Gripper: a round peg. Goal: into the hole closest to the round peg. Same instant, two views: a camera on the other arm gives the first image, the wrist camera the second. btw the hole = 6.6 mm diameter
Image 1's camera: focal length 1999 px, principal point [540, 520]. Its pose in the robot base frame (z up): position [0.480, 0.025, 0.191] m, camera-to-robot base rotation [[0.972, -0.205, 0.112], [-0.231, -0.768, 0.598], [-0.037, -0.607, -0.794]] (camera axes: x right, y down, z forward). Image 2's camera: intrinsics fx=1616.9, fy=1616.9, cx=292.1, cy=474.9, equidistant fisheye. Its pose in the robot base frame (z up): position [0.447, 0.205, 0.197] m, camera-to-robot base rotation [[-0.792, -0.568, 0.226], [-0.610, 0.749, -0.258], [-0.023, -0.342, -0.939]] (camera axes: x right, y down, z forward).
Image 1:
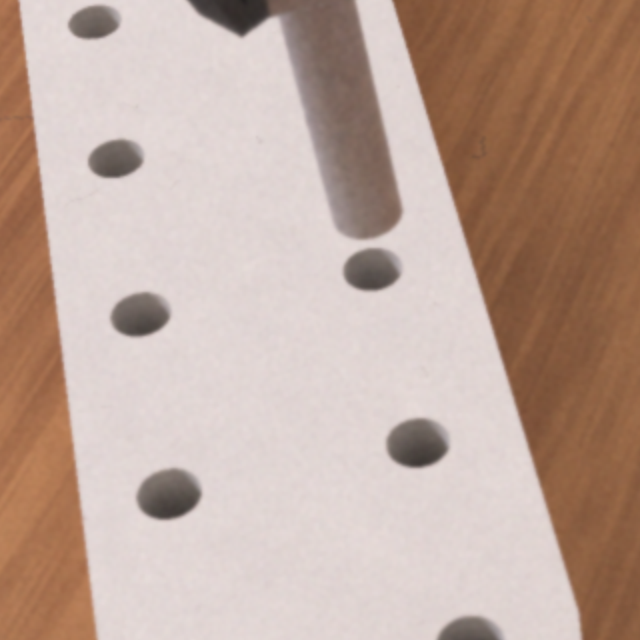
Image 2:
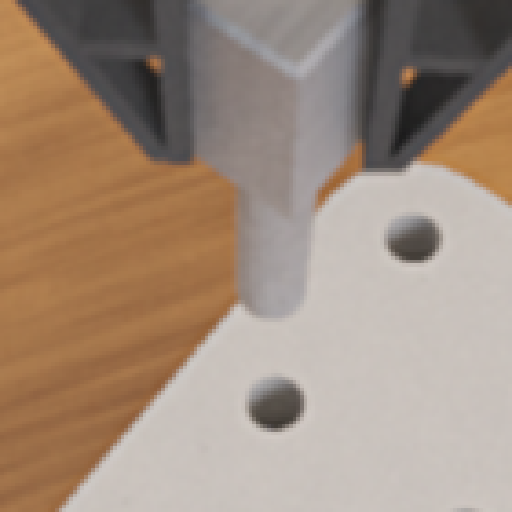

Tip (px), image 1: [367, 214]
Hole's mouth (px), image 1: [418, 442]
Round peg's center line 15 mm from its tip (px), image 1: [335, 84]
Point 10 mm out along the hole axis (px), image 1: [409, 377]
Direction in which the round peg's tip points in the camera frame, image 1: [0.11, 0.59, 0.80]
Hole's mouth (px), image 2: [275, 403]
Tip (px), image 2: [271, 288]
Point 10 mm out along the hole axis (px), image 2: [272, 365]
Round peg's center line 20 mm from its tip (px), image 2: [276, 185]
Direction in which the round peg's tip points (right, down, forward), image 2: [-0.03, 0.30, 0.95]
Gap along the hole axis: 31.2 mm
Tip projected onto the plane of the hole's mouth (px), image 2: [281, 418]
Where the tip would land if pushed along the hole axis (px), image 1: [400, 438]

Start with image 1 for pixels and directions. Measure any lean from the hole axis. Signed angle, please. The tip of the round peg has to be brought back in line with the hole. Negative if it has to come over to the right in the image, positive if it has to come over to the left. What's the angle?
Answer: 4°

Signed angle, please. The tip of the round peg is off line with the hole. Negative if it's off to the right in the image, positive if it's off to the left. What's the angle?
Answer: -4°

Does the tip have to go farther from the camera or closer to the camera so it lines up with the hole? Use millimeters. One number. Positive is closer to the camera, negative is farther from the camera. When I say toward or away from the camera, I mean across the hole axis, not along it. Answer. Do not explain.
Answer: 0.9

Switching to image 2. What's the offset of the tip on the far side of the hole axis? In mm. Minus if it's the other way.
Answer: -1.9
